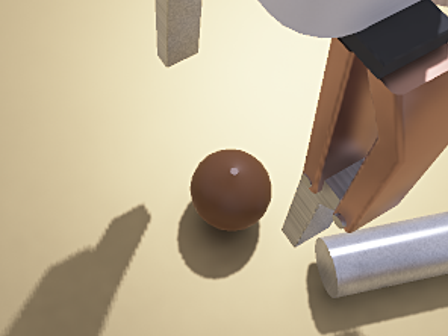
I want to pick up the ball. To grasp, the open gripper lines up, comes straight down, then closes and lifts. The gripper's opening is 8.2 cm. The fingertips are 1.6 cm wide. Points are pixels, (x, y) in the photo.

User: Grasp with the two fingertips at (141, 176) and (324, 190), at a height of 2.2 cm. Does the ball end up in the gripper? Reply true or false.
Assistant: true
